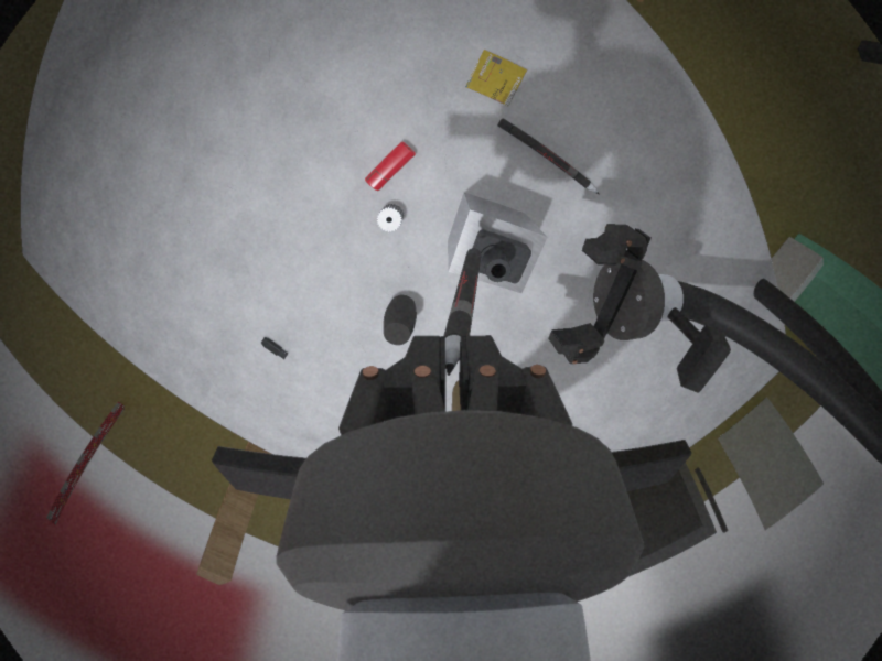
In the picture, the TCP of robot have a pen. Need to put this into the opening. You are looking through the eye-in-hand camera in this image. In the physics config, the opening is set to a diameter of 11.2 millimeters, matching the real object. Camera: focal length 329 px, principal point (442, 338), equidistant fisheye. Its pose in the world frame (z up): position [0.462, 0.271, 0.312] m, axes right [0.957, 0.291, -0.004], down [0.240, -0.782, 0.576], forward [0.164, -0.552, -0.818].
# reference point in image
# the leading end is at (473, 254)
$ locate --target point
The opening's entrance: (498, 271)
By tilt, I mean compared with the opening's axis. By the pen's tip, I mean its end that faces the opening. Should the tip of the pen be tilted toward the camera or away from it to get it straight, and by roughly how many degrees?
Toward the camera, 5°
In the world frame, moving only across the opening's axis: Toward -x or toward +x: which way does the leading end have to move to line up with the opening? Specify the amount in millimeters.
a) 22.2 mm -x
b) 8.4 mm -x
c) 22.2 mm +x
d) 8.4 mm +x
c
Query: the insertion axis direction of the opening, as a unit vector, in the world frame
[0.00, 0.00, -1.00]
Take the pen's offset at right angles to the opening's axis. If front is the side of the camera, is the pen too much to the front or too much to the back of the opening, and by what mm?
Too much to the front, 19.6 mm.
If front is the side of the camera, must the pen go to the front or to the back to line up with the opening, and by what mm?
To the back, 19.6 mm.
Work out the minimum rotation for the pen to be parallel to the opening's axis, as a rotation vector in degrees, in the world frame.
[0, 9, 0]
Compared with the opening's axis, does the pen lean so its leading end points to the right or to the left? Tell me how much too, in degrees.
7 deg right
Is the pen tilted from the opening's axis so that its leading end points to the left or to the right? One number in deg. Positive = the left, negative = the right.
-7
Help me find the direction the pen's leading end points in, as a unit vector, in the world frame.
[0.15, 0.00, -0.99]
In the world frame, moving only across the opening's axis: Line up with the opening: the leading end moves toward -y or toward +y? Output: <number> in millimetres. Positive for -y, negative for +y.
+8.1
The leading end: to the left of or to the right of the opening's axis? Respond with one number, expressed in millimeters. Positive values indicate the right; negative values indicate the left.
-13.2
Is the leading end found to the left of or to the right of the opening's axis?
Left
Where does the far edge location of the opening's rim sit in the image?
(500, 277)
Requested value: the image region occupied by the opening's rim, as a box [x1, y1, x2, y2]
[490, 263, 506, 278]
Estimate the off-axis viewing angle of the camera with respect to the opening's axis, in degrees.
25
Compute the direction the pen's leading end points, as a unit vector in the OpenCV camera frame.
[0.15, -0.53, 0.84]
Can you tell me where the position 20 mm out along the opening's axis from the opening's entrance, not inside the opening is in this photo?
(502, 282)
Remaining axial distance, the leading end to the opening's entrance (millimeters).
5.4 mm
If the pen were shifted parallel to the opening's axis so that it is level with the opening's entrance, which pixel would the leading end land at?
(473, 251)
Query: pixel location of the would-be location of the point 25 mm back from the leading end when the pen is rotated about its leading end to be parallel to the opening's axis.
(477, 268)
